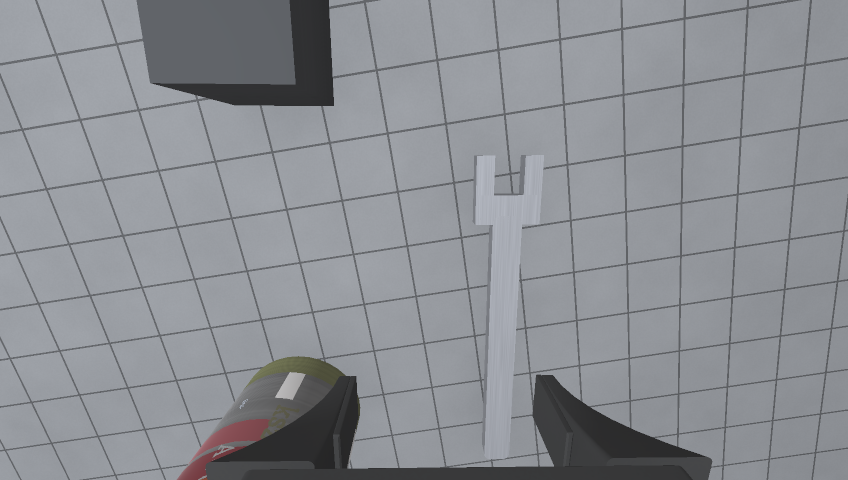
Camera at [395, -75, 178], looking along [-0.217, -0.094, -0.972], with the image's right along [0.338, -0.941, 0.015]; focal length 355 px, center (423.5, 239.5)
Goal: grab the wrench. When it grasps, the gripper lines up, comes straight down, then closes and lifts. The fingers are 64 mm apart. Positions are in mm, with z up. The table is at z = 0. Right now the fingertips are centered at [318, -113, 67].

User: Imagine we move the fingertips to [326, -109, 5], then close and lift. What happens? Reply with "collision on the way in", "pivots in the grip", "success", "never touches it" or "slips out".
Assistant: collision on the way in

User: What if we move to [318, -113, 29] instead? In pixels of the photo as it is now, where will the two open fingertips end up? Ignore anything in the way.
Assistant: [371, 342] and [508, 341]

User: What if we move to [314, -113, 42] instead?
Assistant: [364, 365] and [512, 364]

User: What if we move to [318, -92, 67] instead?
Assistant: [302, 379] and [481, 378]

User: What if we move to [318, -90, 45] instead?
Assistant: [313, 346] and [467, 345]

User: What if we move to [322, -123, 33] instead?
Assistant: [393, 344] and [534, 343]

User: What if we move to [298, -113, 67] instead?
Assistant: [342, 439] and [512, 437]
